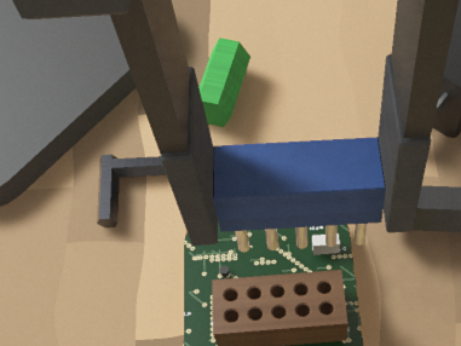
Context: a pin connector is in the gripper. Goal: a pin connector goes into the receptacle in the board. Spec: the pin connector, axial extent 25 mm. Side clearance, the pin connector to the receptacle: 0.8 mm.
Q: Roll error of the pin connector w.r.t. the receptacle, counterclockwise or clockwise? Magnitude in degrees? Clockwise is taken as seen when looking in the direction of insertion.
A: Clockwise, 1°
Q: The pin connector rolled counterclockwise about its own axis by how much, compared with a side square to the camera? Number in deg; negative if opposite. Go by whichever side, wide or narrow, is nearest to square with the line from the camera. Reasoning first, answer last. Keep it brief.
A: Across its leading end, its midline runs from (238,236) to (363,228)
Square to the camera, that would run from (238,235) to (363,229)
So it's rolled about 1° counterclockwise
Answer: 1
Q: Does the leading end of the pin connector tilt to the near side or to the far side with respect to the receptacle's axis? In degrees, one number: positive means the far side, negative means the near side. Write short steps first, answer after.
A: If it were straight, the pin connector would be seen about 35° from end-on
It's seen about 39° from end-on
Its back end leans 39 - 35 = 4° to the far side, so its leading end points to the near side
Answer: -4
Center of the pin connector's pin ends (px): (301,232)
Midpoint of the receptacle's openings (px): (278,301)
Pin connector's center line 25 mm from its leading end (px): (297,166)
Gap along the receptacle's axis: 39.2 mm
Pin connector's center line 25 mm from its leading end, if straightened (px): (296,171)
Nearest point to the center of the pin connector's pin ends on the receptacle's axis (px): (267,233)
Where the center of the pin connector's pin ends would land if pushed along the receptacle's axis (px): (306,300)
